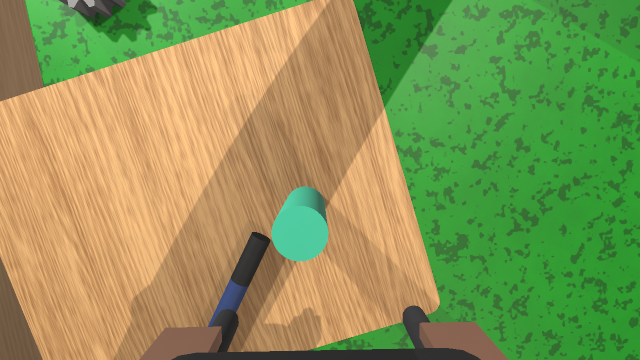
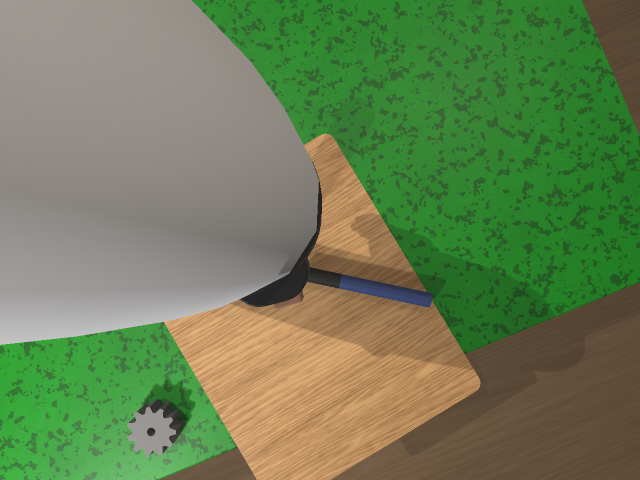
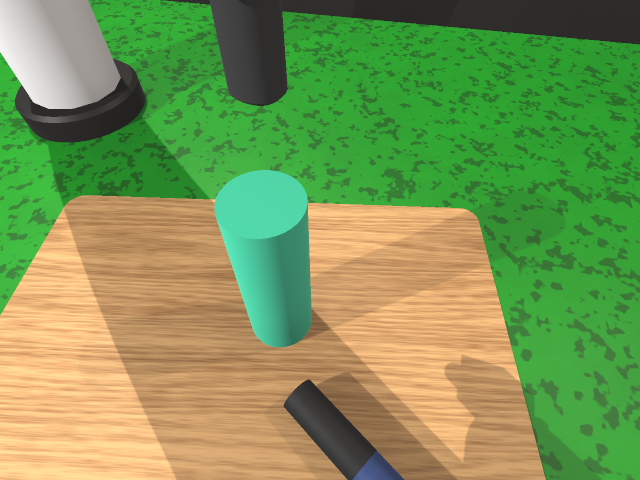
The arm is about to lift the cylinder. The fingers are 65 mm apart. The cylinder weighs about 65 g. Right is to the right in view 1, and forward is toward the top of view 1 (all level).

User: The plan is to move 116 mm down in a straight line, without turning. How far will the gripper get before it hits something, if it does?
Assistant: About 110 mm
